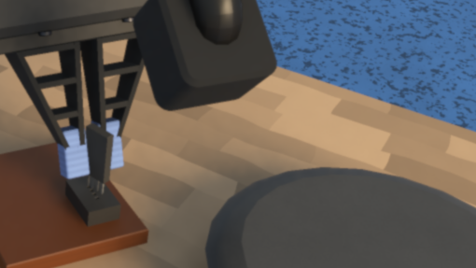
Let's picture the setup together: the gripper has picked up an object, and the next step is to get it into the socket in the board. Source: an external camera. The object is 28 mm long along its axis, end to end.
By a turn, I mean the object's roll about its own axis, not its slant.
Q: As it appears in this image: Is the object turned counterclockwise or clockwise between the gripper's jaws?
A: counterclockwise
